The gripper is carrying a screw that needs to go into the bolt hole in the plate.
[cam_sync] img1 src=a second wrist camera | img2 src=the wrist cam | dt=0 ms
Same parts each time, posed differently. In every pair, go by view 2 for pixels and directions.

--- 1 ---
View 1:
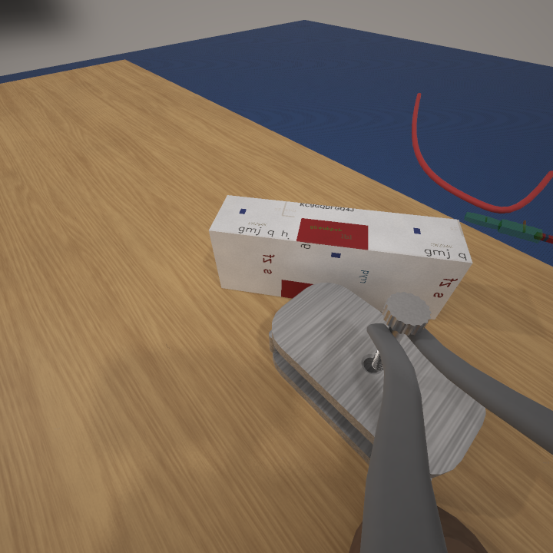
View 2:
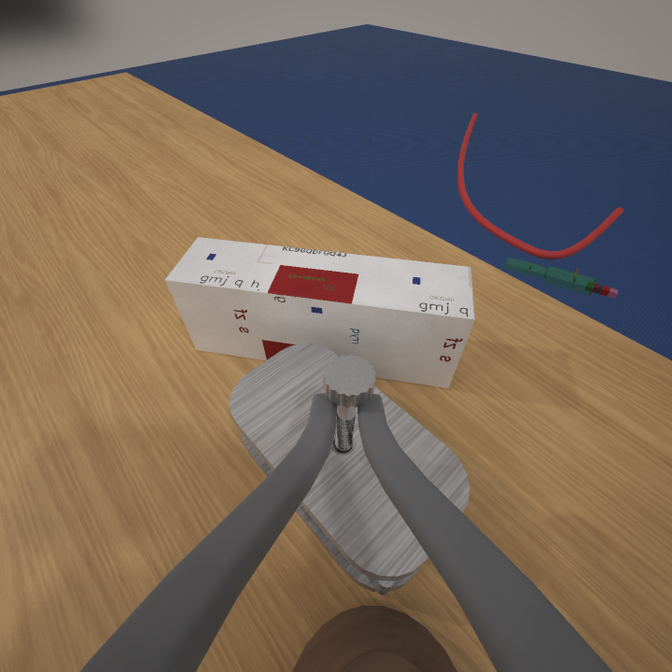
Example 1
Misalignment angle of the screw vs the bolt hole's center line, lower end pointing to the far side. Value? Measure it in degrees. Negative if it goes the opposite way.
-3
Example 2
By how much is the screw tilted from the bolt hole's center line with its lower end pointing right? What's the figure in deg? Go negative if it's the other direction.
-2
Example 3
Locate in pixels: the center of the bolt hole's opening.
[343, 442]
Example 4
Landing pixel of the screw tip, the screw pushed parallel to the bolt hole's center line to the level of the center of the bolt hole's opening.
[343, 452]
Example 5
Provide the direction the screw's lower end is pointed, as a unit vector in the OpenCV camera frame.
[-0.03, 0.70, 0.71]

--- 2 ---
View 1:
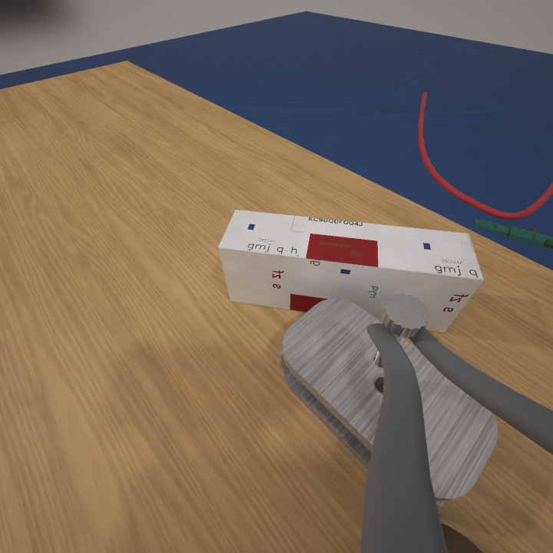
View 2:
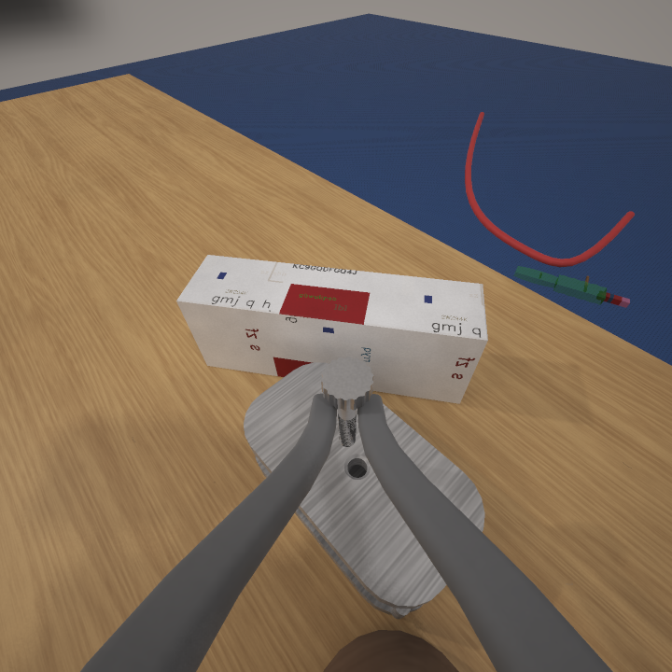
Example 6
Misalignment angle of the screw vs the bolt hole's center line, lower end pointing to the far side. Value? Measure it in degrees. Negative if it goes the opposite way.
0
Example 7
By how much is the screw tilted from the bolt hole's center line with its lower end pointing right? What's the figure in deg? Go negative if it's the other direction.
0
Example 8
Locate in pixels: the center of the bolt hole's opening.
[357, 466]
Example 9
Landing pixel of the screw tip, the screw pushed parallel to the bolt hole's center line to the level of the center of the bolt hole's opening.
[347, 455]
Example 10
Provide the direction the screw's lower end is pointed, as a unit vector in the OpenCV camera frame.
[0.02, 0.66, 0.75]

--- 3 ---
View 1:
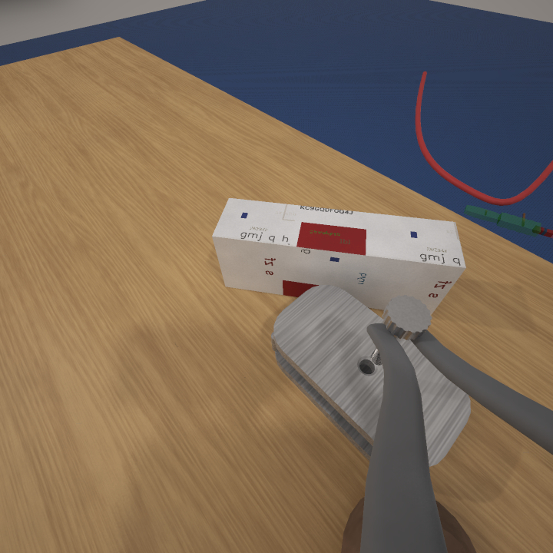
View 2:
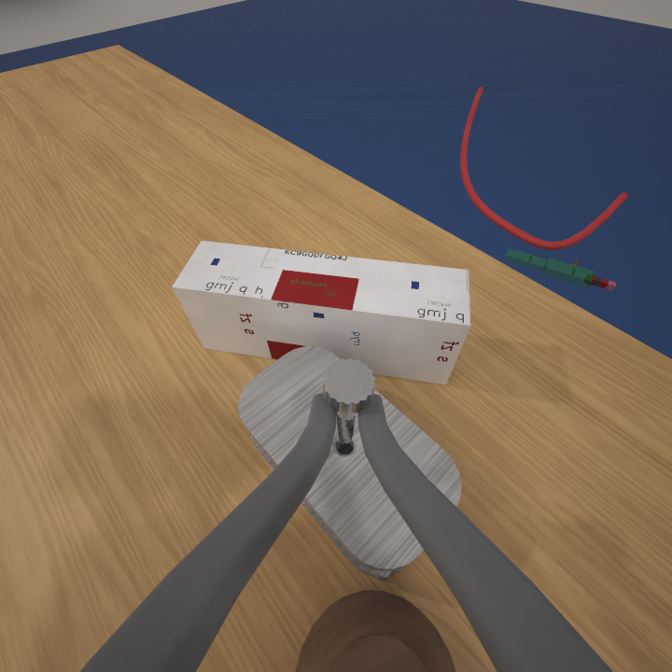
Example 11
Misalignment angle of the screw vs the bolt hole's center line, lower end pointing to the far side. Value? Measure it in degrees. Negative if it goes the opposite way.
0
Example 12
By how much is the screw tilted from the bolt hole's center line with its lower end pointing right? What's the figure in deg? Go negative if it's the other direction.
-2
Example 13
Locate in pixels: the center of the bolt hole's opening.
[344, 444]
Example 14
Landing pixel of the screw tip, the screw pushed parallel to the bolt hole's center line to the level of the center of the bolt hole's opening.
[344, 453]
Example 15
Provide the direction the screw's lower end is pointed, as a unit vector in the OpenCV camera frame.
[-0.01, 0.61, 0.79]

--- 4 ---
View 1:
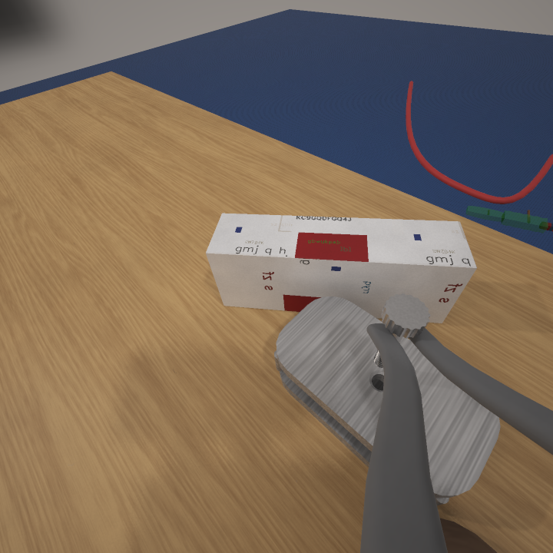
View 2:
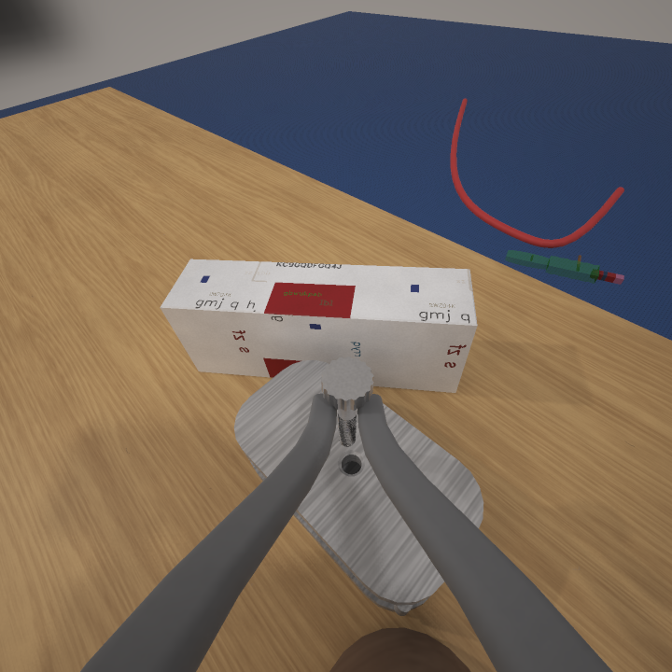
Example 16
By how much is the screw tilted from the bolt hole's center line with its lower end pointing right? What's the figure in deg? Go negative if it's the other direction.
-3
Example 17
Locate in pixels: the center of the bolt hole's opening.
[351, 463]
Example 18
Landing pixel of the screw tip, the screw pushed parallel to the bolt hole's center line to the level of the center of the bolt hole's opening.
[348, 450]
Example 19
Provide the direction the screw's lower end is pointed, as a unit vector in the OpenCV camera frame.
[0.02, 0.65, 0.76]

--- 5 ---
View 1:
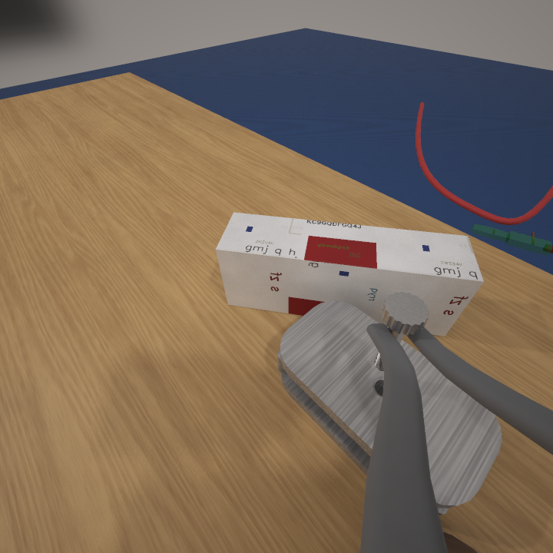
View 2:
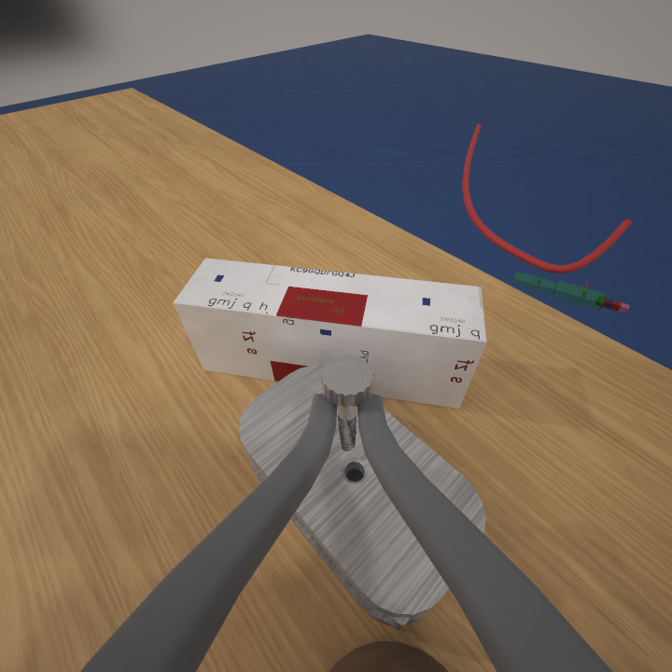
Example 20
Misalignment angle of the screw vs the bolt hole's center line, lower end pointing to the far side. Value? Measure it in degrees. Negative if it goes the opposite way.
-2
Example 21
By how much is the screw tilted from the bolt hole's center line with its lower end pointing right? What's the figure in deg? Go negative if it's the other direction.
0
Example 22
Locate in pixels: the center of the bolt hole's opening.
[354, 470]
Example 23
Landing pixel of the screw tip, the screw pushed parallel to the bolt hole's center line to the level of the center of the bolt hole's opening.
[346, 458]
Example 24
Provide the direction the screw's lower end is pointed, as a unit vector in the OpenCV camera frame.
[0.02, 0.71, 0.71]

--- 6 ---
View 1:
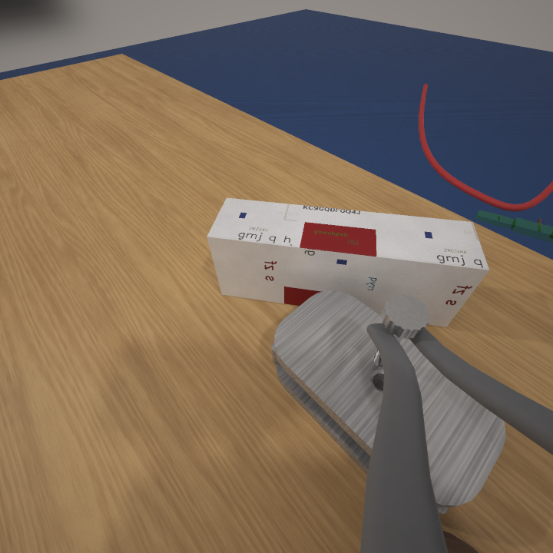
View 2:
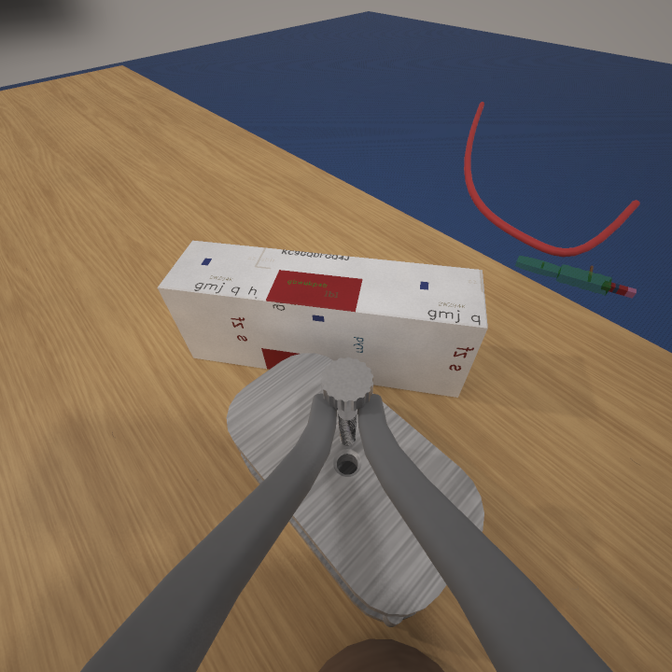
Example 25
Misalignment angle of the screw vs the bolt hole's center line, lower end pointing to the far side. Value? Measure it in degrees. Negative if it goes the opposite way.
+1
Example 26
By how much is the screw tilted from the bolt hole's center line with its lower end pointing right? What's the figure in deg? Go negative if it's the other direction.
0
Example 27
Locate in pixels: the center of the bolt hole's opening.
[347, 462]
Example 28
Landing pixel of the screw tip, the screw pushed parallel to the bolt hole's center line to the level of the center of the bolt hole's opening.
[347, 442]
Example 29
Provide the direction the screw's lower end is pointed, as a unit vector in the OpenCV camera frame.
[0.03, 0.64, 0.77]
